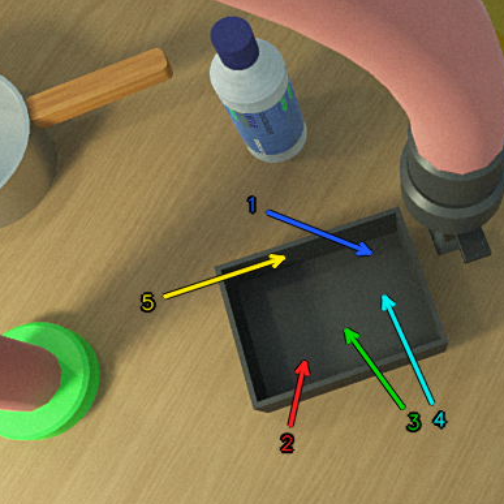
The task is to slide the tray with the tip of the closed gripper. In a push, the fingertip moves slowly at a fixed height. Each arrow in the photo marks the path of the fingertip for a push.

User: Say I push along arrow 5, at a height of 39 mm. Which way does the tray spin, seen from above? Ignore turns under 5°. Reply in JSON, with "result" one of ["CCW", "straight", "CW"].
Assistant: {"result": "CW"}
